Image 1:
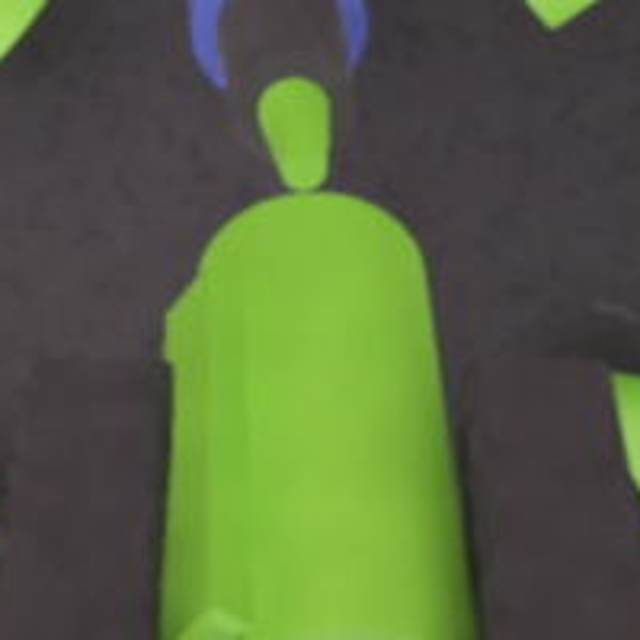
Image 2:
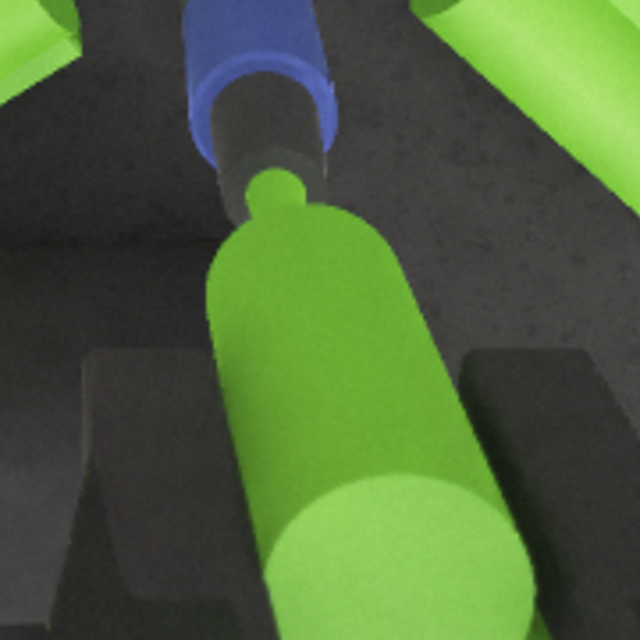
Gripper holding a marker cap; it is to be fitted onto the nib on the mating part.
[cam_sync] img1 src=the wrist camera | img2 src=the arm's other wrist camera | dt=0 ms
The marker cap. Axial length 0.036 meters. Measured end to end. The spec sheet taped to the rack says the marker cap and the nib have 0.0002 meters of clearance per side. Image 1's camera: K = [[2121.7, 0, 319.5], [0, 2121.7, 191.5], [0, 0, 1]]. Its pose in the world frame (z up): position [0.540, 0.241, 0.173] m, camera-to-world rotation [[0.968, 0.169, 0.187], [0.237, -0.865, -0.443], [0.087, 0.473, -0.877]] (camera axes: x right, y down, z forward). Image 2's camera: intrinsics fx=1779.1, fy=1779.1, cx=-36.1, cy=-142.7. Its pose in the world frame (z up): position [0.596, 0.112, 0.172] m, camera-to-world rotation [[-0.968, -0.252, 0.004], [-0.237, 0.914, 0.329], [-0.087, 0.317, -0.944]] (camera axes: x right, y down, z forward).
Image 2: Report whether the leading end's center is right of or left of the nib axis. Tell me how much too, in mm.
Right, 0.9 mm
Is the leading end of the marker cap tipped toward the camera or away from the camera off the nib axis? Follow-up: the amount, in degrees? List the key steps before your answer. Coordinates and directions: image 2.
If it were straight, the marker cap would be seen about 32° from end-on
It's seen about 27° from end-on
Its back end leans 32 - 27 = 5° toward the camera, so its leading end points away from the camera
Answer: Away, 5 deg
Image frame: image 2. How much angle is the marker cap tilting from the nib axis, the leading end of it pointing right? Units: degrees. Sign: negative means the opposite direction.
-3
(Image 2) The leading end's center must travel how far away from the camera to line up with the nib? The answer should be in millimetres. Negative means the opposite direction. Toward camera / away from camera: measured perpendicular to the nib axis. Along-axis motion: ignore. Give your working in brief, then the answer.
Image 2: leading end at (303, 293), nib at (284, 252)
Image 1: leading end at (311, 282), nib at (304, 170)
Let g be the gap along the axis, d the offset away from image 2's camera, and s the offset to the right in image 2
s ≈ 0.9 mm
In image 2 it looks 3.0 mm out along the axis: 0.52 g + 0.86 d - 0.01 s = 3.0
In image 1 it looks 7.0 mm out along the axis: 0.47 g - 0.88 d + 0.04 s = 7.0
Solving: g = 10.0 mm, d = -2.6 mm
Answer: 2.6
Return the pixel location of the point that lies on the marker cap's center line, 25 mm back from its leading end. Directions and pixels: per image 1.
(332, 571)
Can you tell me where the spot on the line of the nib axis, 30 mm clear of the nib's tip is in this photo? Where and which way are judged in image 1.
(349, 431)
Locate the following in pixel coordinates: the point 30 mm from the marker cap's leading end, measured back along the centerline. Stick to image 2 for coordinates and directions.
(378, 535)
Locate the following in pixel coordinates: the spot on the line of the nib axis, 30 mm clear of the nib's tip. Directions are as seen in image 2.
(325, 508)
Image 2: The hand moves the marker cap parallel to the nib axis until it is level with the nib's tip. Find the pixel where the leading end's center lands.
(291, 222)
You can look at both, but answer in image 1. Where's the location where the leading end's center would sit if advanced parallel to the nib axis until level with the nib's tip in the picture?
(298, 206)
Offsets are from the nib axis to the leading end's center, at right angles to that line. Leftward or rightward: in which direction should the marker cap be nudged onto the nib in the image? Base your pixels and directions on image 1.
Rightward
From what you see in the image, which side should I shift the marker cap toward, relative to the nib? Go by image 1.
The right
